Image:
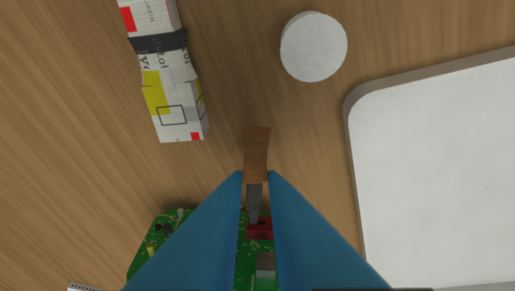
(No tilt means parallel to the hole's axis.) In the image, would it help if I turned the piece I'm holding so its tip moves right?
Yes

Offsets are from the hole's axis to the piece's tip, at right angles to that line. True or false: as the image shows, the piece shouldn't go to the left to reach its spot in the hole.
True

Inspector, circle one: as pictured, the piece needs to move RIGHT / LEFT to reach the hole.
Right

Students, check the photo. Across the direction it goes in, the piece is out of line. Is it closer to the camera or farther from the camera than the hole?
Closer

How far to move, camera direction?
2.1 mm away from the camera.

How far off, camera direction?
2.1 mm too close to the camera.
